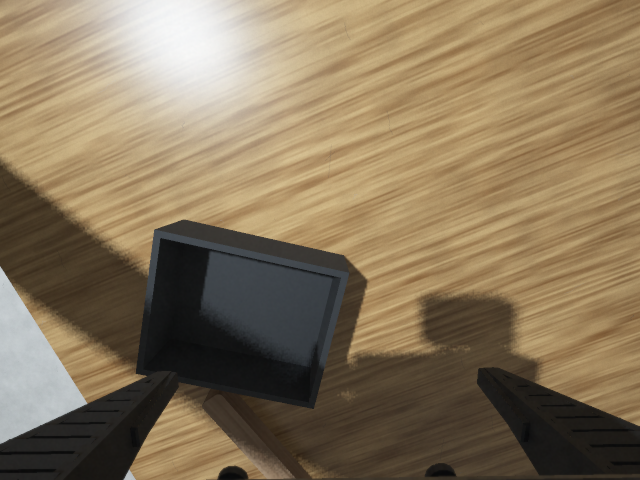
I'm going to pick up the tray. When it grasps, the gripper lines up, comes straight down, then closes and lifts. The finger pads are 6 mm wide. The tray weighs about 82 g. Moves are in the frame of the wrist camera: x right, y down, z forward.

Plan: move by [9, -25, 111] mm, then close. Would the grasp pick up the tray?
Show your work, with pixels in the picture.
Open fingertips: [264, 270] and [410, 269]
Their height above the table: 9 mm
Way in: clear.
The fingers overlap it by 32 mm from their tips.
Width at the pads: 4 mm
Once gripped, the pads press on it about 10° from head-on.
Weight: about 82 g
Center of mass: [248, 307], 66 mm horizontally from the middle of where it's gripped
The pads can hold that.
Answer: Yes.

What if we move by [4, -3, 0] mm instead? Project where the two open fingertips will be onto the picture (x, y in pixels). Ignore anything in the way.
[189, 370] and [487, 367]

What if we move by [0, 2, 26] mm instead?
[206, 355] and [445, 352]

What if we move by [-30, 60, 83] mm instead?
[190, 419] and [357, 417]

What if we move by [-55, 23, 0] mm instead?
[13, 447] and [311, 443]

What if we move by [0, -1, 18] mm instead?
[199, 357] and [453, 354]

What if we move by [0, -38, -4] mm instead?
[172, 265] and [483, 262]

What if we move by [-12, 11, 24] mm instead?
[175, 380] and [418, 377]

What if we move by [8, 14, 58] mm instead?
[243, 356] and [436, 354]
